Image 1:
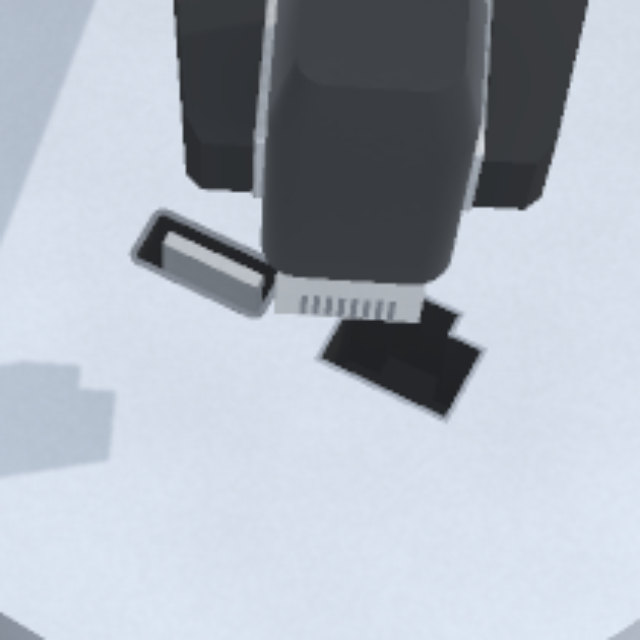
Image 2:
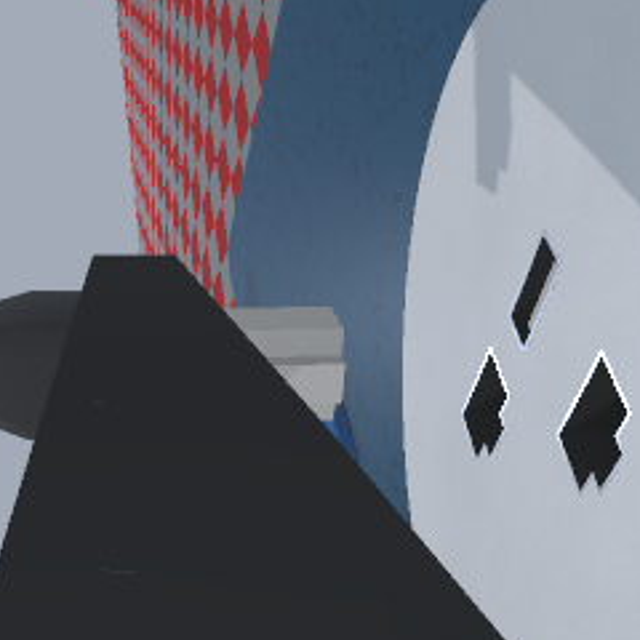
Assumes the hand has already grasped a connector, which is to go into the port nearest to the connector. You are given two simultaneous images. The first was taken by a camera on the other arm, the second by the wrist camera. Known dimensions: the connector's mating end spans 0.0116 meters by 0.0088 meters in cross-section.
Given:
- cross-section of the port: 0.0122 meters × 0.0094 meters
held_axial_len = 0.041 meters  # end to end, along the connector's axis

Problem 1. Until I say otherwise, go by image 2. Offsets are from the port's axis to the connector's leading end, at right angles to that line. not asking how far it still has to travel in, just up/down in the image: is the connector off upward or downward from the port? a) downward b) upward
b
